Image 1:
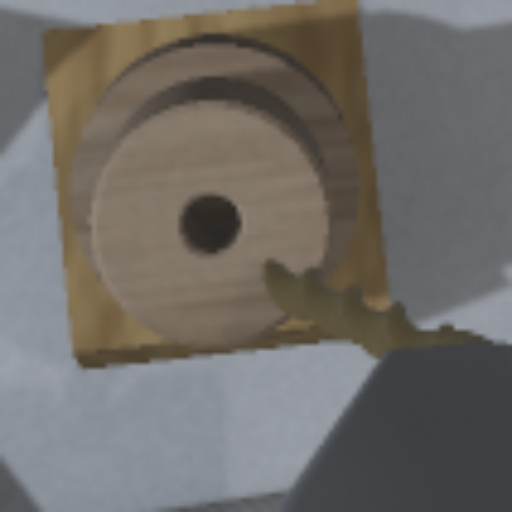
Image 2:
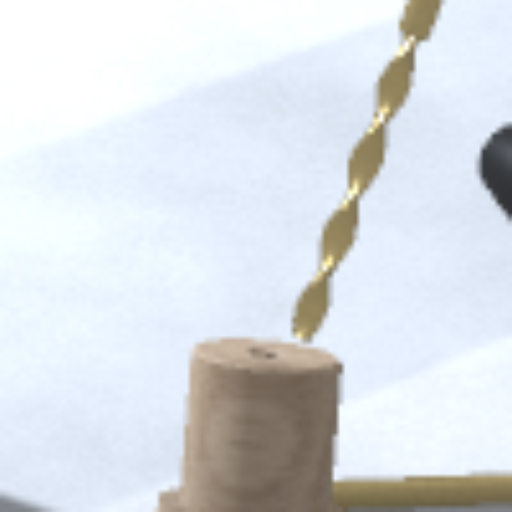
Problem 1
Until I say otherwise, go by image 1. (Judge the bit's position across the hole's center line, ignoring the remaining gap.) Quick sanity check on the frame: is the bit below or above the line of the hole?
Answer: Below

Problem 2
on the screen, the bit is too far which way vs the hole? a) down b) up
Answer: a

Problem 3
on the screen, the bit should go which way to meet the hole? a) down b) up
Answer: b

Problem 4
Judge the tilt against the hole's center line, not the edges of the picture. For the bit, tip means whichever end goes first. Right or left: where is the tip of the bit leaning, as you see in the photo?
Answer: left

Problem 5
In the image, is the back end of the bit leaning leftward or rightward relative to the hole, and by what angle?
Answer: Rightward, 15°

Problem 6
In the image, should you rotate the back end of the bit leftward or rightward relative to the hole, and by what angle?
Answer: Leftward, 15°

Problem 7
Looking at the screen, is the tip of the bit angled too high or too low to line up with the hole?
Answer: Too low

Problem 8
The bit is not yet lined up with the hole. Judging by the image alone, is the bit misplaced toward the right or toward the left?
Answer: Toward the right
